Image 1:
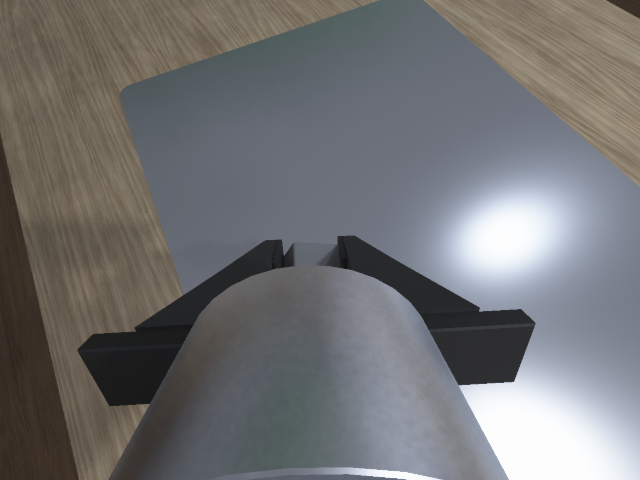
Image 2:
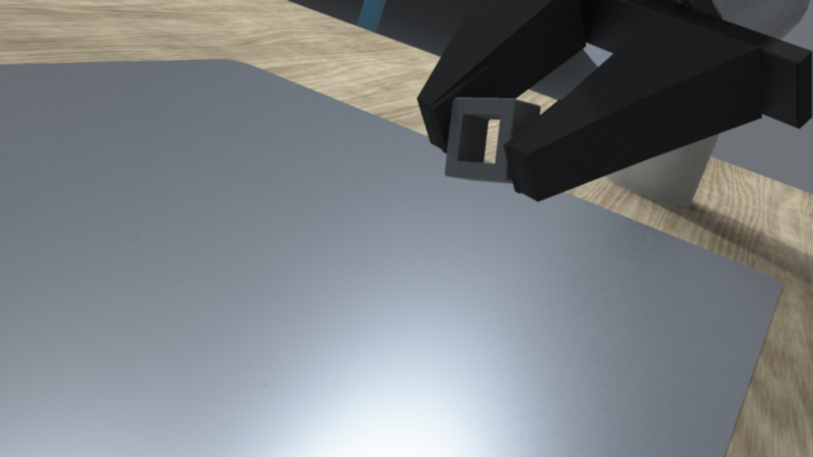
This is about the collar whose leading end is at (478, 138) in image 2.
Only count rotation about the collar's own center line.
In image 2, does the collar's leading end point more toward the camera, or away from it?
toward

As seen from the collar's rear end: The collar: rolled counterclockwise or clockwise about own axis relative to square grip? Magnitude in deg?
19.1° clockwise
